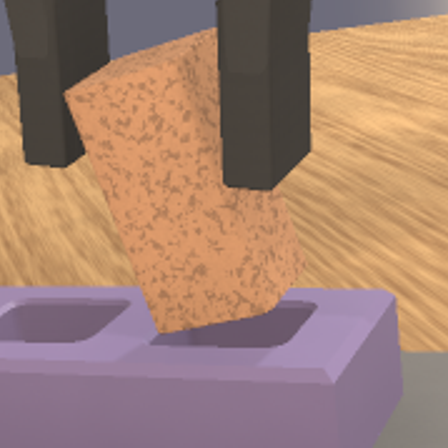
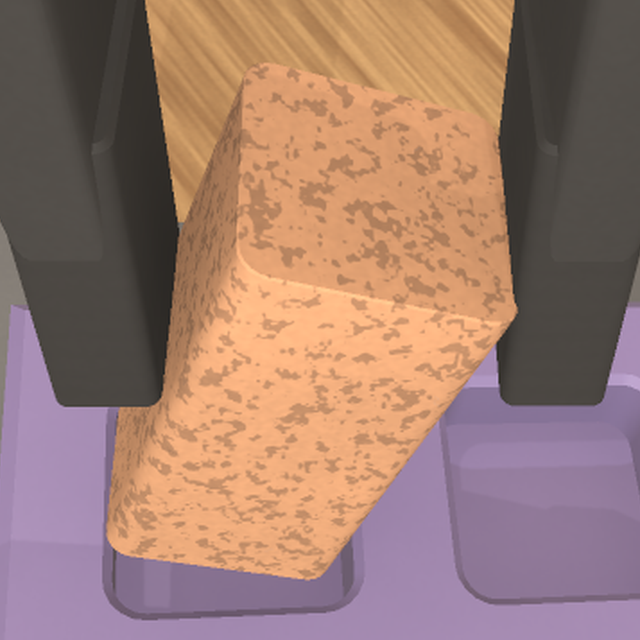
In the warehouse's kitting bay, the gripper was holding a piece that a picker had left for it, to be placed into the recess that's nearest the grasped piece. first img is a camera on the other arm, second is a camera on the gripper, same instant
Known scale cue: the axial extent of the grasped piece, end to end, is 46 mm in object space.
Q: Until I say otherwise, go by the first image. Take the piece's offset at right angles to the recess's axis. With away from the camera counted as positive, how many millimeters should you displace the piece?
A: 1.1 mm

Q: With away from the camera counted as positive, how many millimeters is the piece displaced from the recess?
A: -1.1 mm

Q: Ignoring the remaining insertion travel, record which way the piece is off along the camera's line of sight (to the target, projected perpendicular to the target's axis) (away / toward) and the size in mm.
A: Toward, 1.1 mm

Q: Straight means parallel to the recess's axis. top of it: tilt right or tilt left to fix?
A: right

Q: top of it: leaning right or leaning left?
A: left

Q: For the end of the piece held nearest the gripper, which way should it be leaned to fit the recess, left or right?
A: right

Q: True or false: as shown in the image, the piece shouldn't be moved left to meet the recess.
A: False
